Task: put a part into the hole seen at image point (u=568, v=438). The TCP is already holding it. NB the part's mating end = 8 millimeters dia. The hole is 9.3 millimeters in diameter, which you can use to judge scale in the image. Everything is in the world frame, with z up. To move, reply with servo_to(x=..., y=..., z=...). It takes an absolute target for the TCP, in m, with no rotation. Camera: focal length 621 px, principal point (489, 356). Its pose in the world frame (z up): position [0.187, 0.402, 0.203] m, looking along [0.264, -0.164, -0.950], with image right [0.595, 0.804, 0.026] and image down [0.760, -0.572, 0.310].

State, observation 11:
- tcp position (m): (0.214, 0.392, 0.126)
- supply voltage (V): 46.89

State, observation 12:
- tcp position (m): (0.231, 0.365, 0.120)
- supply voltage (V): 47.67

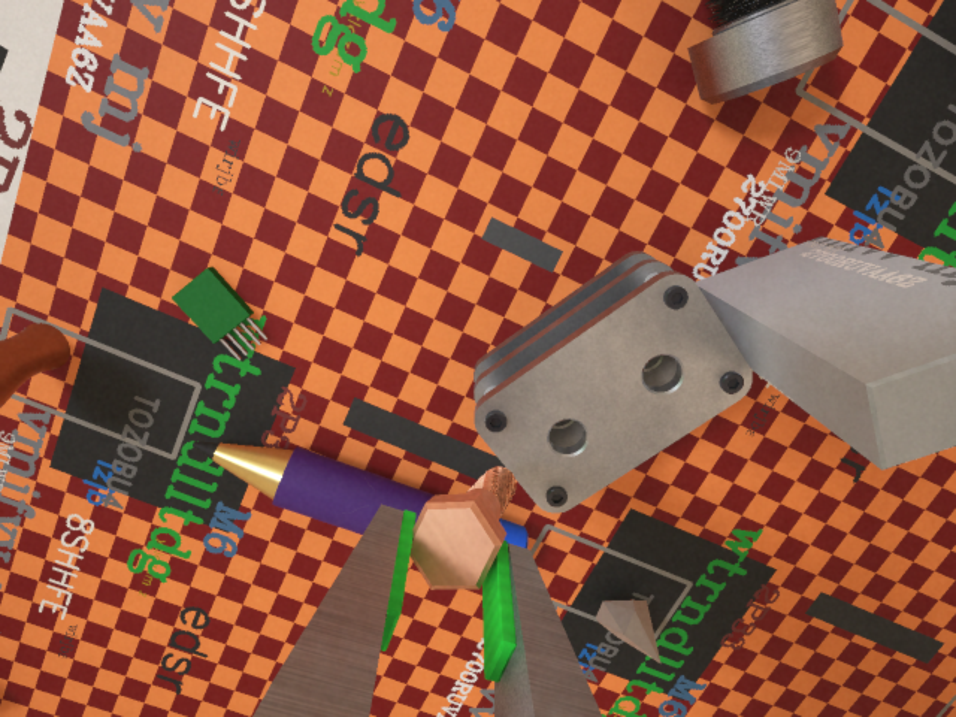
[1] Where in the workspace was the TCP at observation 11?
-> (0.214, 0.392, 0.126)
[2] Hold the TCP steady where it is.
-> servo_to(x=0.231, y=0.365, z=0.120)
